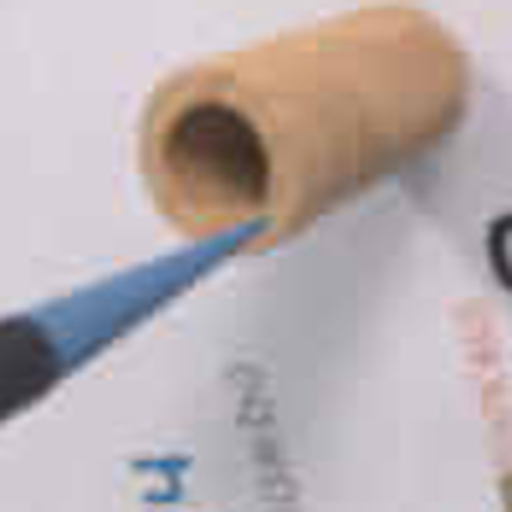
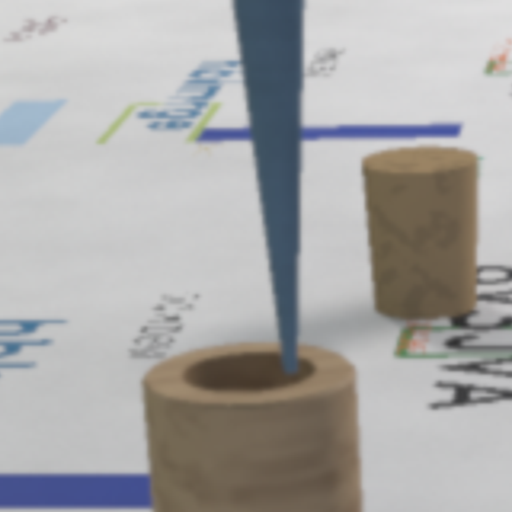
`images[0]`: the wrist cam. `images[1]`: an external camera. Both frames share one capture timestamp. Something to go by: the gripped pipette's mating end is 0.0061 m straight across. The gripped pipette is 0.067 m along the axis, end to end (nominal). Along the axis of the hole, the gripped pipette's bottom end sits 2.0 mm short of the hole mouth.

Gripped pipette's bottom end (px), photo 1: [265, 221]
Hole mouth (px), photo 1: [215, 163]
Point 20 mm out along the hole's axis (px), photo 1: [80, 225]
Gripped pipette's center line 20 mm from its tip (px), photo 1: [132, 296]
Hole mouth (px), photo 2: [248, 371]
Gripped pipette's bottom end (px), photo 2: [290, 370]
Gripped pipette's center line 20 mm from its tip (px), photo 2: [276, 138]
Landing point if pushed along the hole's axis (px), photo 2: [292, 392]
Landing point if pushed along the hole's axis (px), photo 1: [276, 215]
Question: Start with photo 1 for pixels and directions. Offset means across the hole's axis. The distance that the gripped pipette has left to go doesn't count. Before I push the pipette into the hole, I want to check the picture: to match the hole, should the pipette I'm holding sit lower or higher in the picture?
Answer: higher
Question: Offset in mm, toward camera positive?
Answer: 3.5 mm
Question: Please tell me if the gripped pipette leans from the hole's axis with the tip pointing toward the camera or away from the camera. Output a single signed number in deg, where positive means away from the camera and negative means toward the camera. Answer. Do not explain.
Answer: 0.0
